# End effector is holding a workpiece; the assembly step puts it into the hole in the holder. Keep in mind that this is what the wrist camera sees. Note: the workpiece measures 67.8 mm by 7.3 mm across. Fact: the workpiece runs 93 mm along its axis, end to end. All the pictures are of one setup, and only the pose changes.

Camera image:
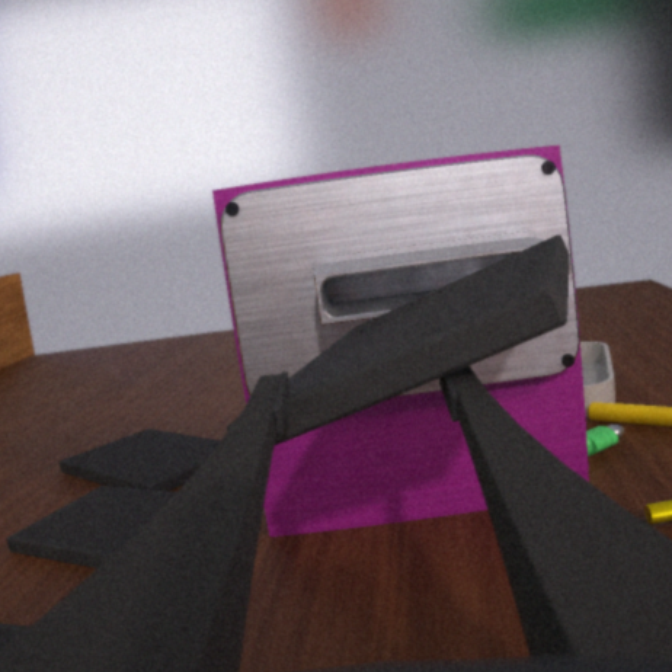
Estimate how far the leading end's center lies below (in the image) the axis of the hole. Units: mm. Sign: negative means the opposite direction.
1
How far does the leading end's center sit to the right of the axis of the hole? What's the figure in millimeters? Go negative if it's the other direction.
4
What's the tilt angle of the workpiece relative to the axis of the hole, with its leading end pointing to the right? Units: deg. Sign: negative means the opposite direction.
16
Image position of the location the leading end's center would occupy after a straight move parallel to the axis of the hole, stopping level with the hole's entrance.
[452, 286]

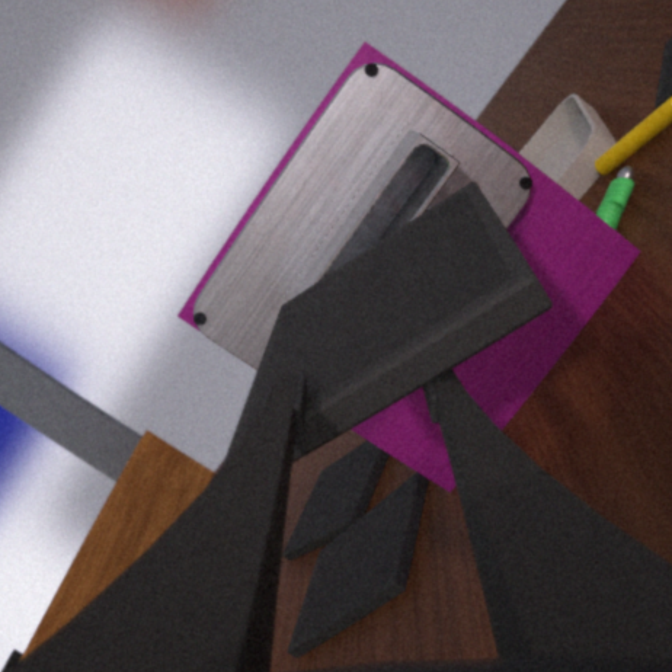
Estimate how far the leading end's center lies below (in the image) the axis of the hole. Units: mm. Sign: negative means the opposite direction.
-2
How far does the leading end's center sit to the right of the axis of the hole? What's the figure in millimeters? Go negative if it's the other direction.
2
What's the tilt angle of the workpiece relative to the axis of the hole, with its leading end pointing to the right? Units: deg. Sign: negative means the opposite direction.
3
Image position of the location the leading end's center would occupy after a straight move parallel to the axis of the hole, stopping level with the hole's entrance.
[376, 236]

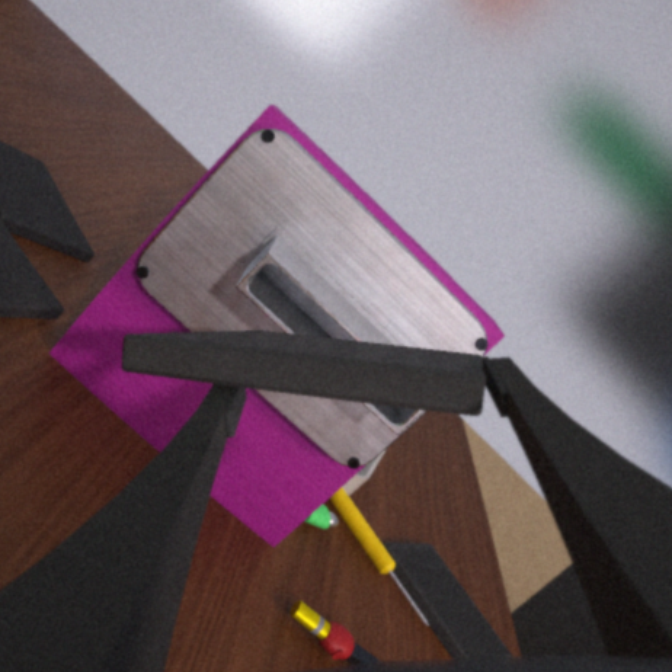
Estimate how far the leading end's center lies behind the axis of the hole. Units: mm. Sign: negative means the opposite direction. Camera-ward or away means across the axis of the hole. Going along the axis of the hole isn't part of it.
-8
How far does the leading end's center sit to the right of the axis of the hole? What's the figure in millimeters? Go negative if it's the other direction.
10
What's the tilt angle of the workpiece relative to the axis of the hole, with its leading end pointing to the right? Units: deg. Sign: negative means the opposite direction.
9
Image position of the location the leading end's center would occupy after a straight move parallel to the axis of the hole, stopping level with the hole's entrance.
[363, 323]
